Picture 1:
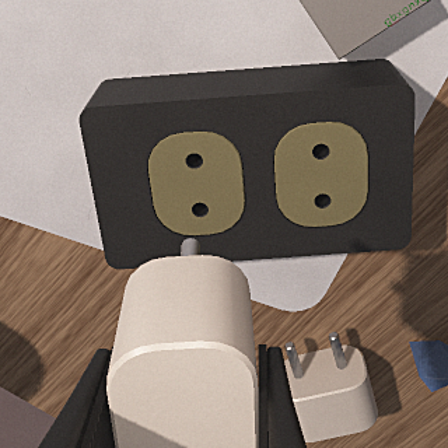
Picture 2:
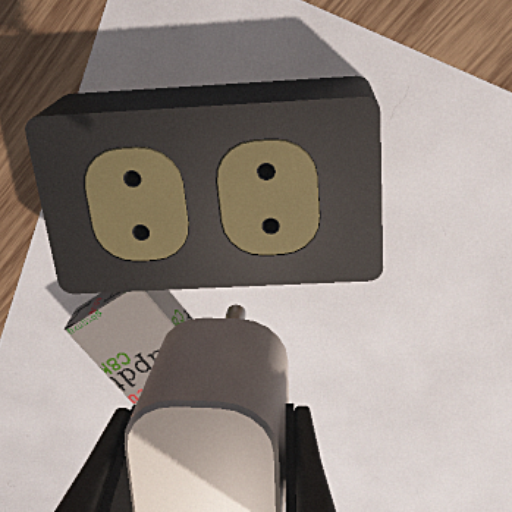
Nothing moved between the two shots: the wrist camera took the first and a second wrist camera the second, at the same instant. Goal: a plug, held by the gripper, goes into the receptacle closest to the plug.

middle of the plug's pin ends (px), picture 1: (193, 278)
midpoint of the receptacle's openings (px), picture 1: (197, 185)
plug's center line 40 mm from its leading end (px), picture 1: (186, 416)
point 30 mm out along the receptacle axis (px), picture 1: (190, 233)
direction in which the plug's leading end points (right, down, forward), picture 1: [-0.06, -0.39, 0.92]
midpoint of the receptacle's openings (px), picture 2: (268, 199)
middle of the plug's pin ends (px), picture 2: (238, 347)
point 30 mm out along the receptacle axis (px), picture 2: (262, 242)
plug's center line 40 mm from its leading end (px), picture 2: (207, 484)
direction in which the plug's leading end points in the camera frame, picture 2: [0.08, -0.33, 0.94]
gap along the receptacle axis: 6.49 cm
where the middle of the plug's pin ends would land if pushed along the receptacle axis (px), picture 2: (257, 226)
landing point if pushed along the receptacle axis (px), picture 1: (206, 160)

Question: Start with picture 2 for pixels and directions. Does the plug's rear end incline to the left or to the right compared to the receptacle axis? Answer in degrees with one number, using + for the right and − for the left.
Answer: -2

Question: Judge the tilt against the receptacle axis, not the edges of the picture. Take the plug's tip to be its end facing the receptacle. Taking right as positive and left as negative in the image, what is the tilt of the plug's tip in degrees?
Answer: 2°

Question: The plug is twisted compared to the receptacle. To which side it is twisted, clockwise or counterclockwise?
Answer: Clockwise

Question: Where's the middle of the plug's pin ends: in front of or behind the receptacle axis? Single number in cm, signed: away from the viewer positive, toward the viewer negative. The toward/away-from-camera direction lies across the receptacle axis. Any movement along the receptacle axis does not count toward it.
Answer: 0.99

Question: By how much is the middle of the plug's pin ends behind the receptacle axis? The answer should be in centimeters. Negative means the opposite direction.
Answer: 0.99

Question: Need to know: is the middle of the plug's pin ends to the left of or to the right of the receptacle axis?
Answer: left

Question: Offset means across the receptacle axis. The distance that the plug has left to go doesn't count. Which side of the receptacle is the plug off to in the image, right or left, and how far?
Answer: Left, 2.2 mm

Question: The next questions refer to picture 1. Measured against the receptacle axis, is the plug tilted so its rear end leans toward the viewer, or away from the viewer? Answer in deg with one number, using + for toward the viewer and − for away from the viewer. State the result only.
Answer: -1
